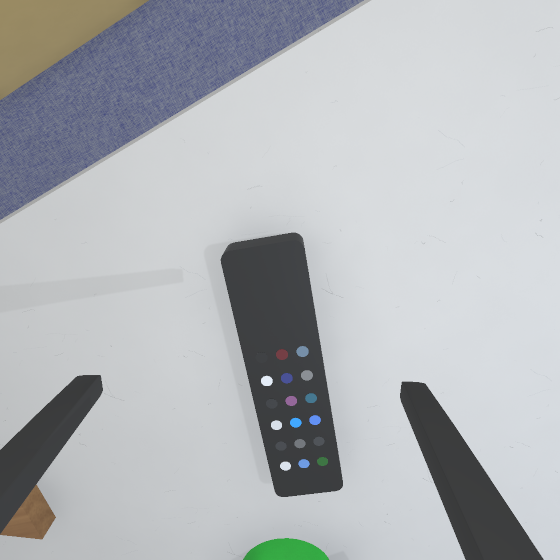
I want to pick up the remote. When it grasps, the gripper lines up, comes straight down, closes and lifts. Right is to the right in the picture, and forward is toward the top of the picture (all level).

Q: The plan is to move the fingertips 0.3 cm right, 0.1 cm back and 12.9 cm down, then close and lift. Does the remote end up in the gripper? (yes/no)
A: yes
